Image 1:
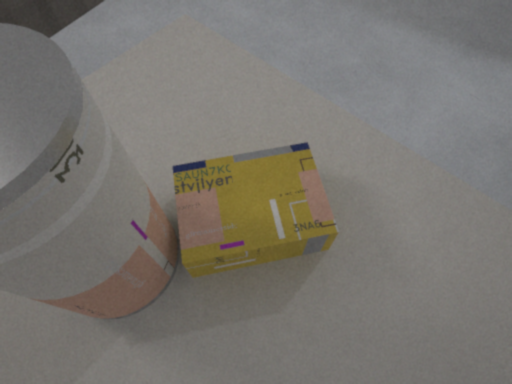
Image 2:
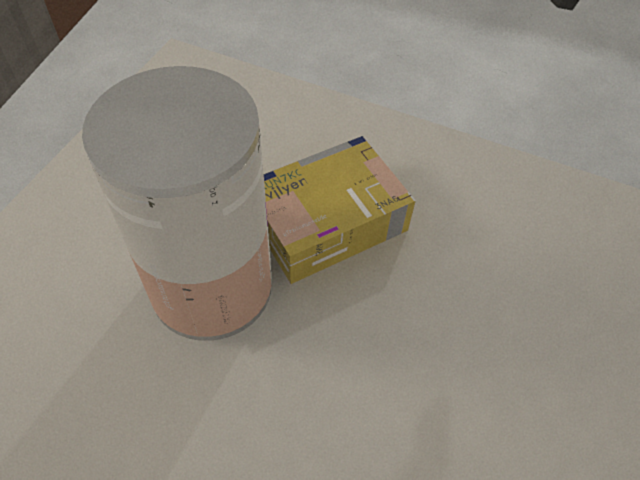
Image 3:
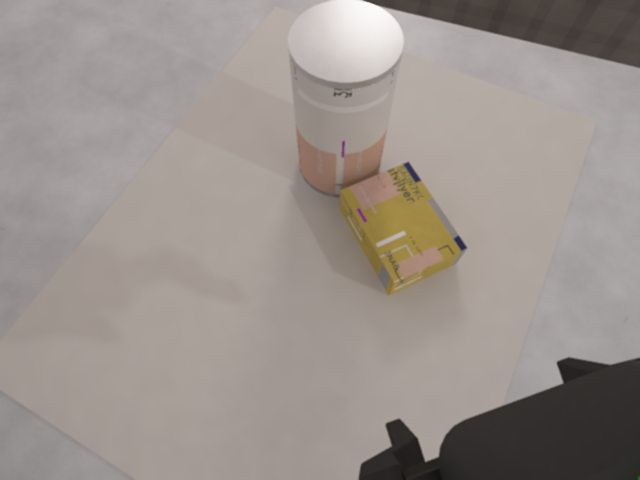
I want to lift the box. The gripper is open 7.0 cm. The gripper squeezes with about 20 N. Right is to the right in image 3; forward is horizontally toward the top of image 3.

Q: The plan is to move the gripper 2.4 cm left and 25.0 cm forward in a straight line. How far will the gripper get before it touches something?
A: About 16.9 cm
